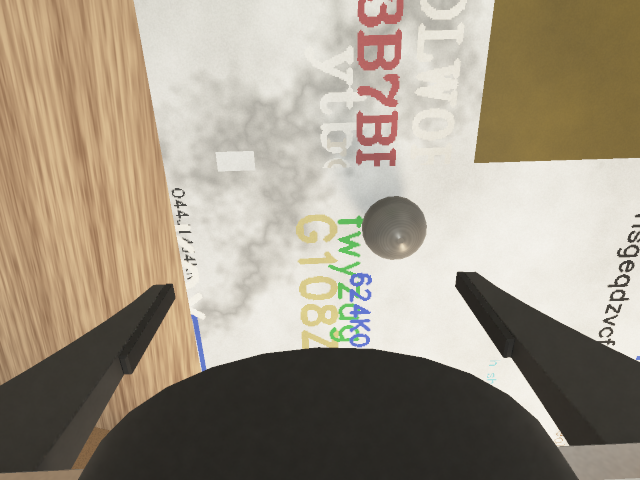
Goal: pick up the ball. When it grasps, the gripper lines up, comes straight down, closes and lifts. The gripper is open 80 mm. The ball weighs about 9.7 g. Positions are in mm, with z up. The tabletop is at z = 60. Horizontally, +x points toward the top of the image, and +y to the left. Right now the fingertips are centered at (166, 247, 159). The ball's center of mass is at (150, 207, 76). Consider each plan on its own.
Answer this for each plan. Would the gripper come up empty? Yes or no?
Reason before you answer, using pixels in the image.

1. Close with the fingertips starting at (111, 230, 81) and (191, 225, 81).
Open fingertips: (346, 301) and (362, 145)
Their height above the table: 21 mm
Way in: clear.
Between the pads: nothing. They close 3 mm to the side of it.
Answer: Yes

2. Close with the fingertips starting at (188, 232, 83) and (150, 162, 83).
Open fingertips: (346, 153) and (490, 232)
Their height above the table: 23 mm
Way in: clear.
Between the pads: nothing. They close 5 mm to the side of it.
Answer: Yes
